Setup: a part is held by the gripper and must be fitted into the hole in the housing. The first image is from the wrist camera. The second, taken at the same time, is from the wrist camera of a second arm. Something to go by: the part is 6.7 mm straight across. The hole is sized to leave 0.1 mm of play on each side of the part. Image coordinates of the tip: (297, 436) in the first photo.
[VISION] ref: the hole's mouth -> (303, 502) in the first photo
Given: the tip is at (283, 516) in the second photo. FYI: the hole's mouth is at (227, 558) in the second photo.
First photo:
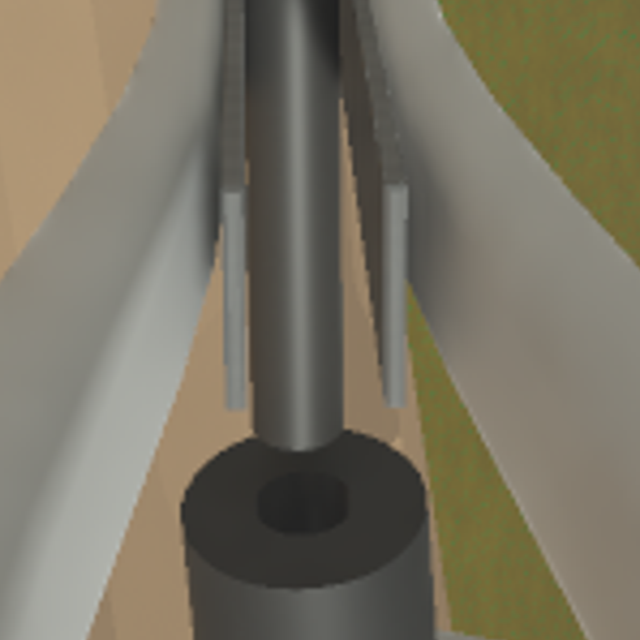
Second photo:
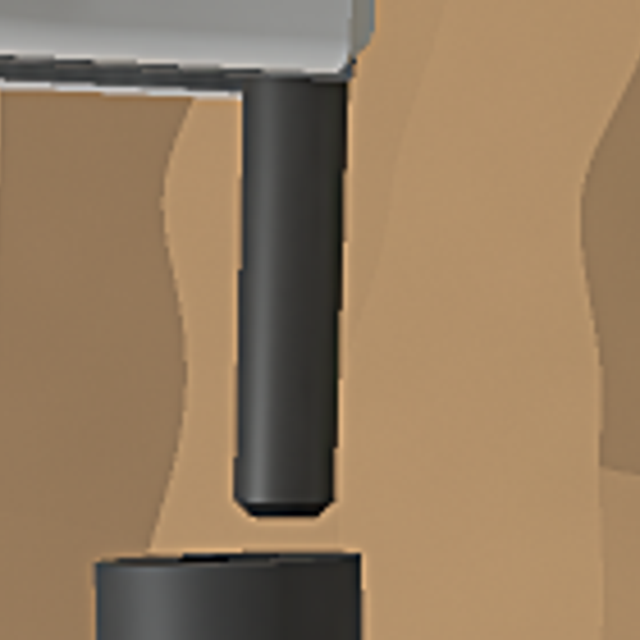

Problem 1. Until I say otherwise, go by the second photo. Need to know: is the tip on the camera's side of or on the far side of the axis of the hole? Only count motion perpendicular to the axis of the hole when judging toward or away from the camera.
far side
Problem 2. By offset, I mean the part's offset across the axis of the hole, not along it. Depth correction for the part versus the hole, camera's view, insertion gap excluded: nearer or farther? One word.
nearer
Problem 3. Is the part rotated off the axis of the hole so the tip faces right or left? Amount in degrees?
3° left
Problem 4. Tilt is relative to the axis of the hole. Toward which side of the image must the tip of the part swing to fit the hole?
Right
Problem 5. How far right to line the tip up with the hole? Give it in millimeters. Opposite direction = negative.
-3.8
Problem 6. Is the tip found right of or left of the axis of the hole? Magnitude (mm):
3.8 mm right
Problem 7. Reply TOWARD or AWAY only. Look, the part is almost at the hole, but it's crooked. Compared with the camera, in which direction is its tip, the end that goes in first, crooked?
AWAY
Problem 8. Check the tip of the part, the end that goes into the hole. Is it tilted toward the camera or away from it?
Away from it
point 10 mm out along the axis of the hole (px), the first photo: (293, 378)
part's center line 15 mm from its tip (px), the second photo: (290, 284)
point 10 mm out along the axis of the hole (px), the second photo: (222, 404)
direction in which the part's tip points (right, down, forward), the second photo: [-0.02, 0.99, 0.17]
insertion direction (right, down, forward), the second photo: [0.03, 0.99, 0.11]
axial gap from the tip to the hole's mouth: 2.6 mm
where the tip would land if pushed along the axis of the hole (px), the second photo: (284, 555)
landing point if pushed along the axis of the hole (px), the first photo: (299, 466)
